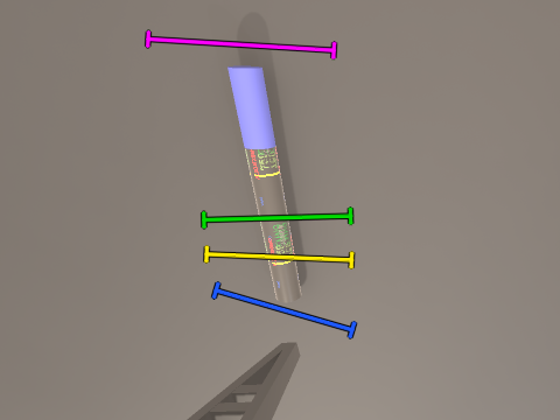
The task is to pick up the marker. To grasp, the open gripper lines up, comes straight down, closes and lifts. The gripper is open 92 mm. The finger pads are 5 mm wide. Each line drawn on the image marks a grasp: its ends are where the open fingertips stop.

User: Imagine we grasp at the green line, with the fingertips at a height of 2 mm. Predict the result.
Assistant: It's held firmly, and lifts cleanly.
